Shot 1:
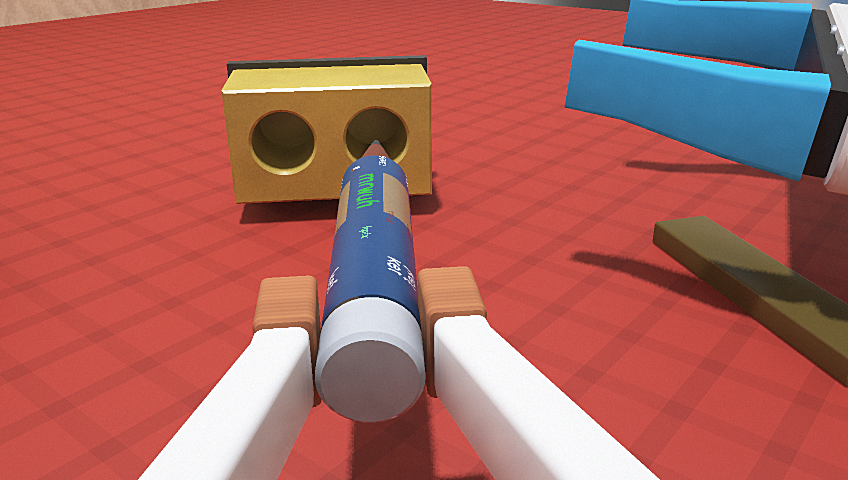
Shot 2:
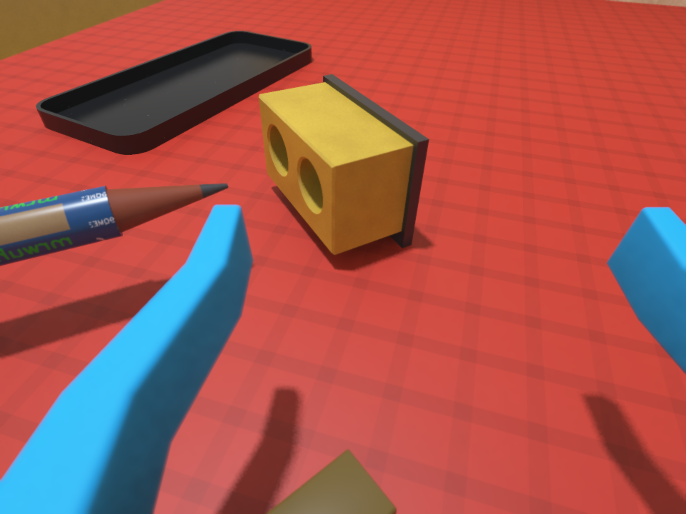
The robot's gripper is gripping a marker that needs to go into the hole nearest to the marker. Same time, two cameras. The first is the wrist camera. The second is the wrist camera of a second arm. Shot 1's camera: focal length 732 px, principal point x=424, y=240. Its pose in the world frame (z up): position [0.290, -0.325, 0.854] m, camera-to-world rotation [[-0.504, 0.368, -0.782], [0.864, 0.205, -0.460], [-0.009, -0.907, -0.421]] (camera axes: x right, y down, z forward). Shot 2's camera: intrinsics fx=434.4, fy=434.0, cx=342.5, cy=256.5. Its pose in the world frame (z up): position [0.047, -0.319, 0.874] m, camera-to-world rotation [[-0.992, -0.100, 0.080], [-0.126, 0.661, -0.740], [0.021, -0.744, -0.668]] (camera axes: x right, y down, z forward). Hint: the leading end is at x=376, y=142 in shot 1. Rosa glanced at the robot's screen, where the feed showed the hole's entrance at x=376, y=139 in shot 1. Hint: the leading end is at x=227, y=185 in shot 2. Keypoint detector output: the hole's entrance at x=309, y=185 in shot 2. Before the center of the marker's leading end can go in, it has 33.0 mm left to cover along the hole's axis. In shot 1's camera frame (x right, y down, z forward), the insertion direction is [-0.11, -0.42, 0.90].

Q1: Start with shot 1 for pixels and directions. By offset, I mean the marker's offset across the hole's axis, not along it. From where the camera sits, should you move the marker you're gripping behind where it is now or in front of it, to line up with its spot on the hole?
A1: Behind
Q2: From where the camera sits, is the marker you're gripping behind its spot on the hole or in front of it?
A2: In front
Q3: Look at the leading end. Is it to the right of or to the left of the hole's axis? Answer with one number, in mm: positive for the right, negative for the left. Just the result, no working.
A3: -0.4
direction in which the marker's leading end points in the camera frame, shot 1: [-0.05, -0.42, 0.91]
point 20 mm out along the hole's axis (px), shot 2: x=264, y=198
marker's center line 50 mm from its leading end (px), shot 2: x=80, y=218
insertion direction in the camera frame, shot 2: [0.87, -0.31, 0.38]
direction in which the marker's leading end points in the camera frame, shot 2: [0.90, -0.28, 0.34]
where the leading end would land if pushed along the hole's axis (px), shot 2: x=307, y=165
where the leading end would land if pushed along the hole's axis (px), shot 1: x=371, y=115
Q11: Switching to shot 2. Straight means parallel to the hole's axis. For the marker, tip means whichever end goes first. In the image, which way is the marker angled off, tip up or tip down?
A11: Tip down
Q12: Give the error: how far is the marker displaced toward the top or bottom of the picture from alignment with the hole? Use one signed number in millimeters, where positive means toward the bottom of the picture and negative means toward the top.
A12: -8.3 mm
